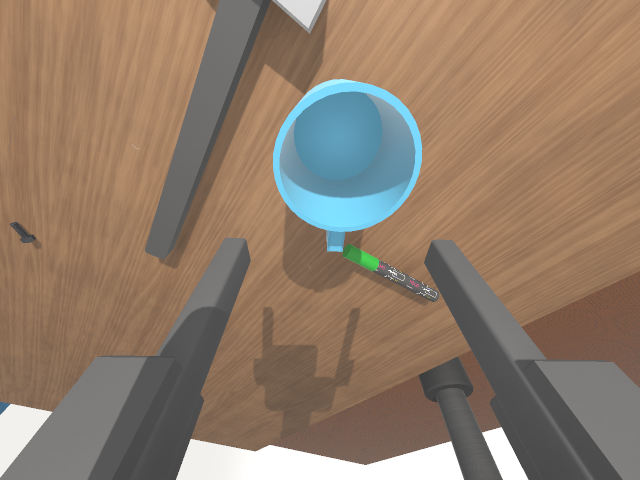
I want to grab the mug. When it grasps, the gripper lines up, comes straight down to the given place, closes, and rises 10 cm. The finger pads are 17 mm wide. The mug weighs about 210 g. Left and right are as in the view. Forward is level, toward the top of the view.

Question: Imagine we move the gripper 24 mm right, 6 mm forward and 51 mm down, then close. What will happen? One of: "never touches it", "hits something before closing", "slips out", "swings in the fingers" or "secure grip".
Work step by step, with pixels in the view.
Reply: Open fingertips: (299, 199) and (436, 200)
Their height above the table: 59 mm
Way in: a finger hits the mug at (292, 209).
Answer: hits something before closing
